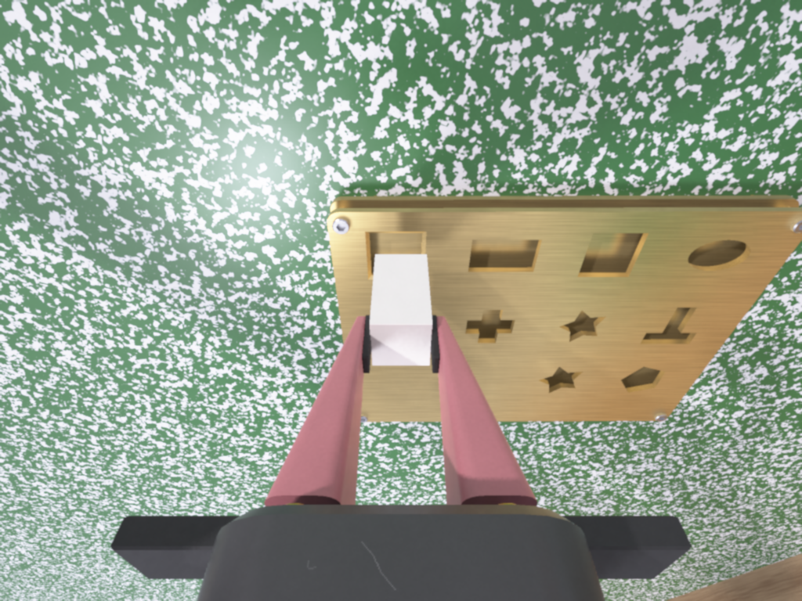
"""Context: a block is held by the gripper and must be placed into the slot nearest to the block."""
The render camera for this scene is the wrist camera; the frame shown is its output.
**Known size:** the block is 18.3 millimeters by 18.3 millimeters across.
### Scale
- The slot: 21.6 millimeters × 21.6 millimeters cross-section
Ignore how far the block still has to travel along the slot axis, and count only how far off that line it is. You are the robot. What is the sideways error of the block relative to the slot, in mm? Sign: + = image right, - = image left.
+2 mm
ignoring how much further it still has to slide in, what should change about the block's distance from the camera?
make it farther
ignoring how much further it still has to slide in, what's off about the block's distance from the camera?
it's too close
